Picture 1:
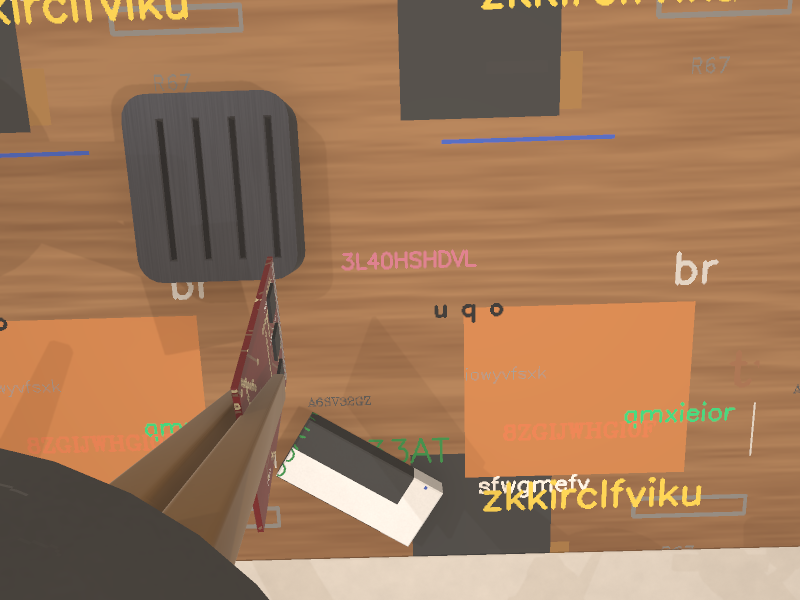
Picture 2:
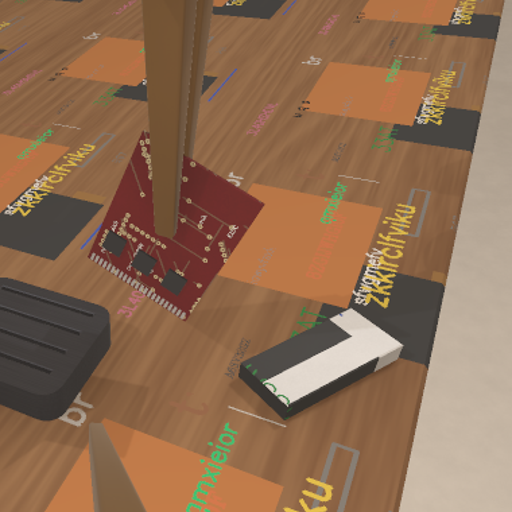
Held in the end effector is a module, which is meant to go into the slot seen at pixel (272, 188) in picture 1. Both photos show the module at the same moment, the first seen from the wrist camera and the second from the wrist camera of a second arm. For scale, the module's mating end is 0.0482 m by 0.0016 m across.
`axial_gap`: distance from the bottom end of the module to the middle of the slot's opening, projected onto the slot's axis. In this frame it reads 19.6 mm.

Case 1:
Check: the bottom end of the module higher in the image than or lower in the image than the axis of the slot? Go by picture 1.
Lower

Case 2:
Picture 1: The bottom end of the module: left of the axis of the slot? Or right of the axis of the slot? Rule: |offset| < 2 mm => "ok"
Right

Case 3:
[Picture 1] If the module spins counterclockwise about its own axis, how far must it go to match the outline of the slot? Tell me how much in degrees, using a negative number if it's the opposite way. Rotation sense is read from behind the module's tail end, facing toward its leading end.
2.0

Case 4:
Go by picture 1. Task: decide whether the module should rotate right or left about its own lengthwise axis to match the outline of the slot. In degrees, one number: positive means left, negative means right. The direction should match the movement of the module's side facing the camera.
2.0

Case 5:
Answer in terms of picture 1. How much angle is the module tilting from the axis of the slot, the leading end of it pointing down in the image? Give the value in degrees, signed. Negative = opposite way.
-21.3

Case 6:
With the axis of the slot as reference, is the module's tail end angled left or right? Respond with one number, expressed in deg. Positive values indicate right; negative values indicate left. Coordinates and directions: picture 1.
4.7

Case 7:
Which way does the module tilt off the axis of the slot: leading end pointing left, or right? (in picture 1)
Left
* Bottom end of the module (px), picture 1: [277, 321]
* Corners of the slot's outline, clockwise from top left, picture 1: [264, 116], [270, 116], [280, 256], [274, 256]
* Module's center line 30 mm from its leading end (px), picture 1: [266, 380]
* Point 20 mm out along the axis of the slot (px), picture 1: [257, 186]
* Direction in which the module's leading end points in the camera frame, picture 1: [-0.08, -0.52, 0.85]
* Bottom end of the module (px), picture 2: [136, 288]
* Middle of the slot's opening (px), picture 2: [45, 300]
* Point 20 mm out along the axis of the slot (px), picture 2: [41, 265]
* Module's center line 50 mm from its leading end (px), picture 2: [188, 194]
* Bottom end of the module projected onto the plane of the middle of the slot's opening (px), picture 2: [136, 323]
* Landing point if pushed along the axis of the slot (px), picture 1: [289, 309]
